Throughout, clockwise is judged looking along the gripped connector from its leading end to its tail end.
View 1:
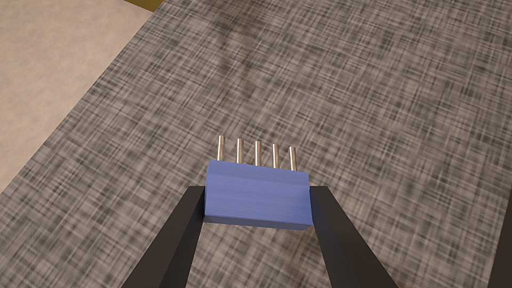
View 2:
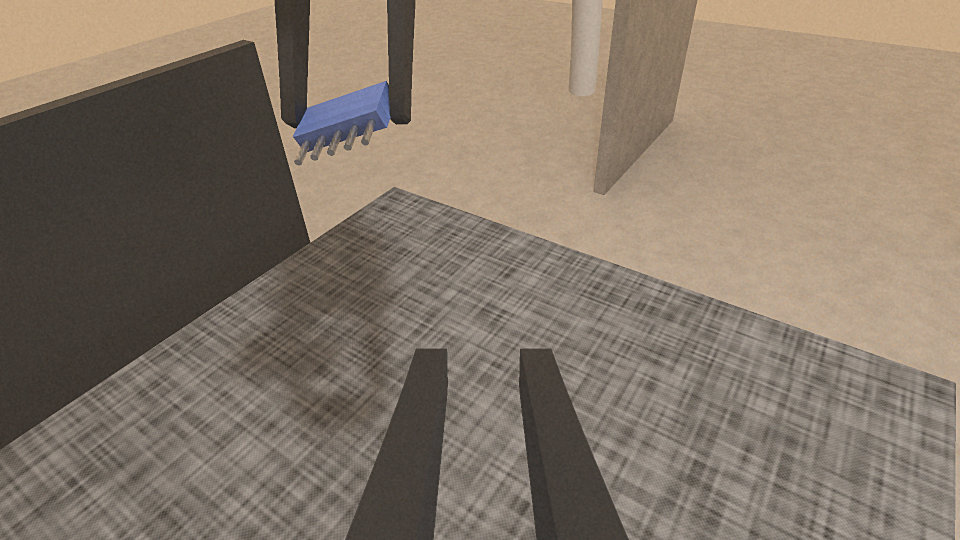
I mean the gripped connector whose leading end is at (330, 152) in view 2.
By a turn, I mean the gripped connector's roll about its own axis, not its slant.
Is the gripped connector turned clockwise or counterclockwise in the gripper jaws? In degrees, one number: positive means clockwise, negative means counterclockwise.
-16
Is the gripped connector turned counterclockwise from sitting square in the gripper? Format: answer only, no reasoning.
Yes
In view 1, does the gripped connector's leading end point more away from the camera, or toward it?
Away
